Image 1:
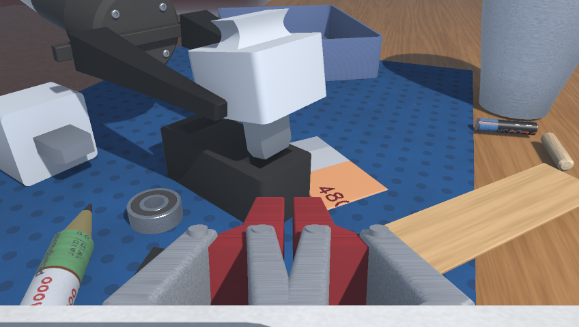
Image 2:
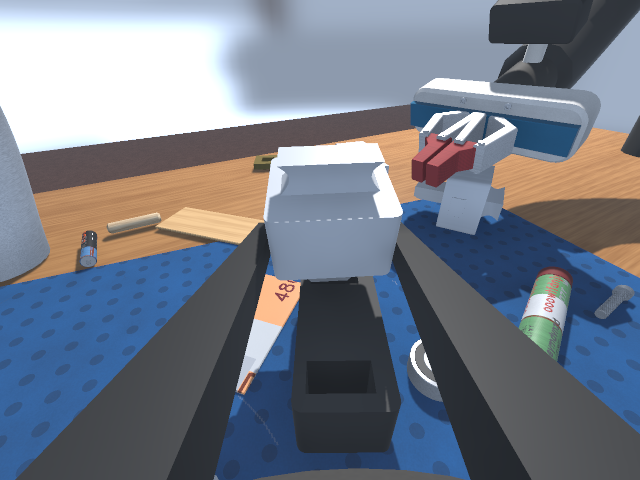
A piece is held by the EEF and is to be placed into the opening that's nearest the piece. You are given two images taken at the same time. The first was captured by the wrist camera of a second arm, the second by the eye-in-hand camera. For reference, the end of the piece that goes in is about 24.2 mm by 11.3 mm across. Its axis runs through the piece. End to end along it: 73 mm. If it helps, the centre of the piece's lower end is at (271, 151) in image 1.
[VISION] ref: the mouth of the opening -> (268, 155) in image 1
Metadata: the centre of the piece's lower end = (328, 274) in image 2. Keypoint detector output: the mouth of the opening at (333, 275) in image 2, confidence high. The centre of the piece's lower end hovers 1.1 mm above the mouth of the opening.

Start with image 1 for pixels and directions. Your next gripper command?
Swing the piece's back end 7° right and 7° towards the camera, pivoting on its tip. Roll it 3° clockwise, as seen from its back end. Move the piece 1.6 mm left and 2.3 mm towards the camera. Then slide it straight in.
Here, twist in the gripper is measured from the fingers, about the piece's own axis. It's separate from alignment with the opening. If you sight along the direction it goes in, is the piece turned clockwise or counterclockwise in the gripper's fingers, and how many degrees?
Counterclockwise, 3 degrees
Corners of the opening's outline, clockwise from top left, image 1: (242, 160), (275, 143), (293, 150), (260, 168)
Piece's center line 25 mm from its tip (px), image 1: (264, 108)
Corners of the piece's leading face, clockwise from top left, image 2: (311, 269), (345, 267), (347, 280), (311, 282)
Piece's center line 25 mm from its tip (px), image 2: (329, 242)
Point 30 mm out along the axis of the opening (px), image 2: (334, 230)
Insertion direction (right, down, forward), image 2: [0.01, 0.83, 0.56]
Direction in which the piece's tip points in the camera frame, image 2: [0.02, 0.72, 0.69]
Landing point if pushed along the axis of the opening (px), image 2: (328, 276)
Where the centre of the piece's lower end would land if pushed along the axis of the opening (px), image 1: (271, 153)
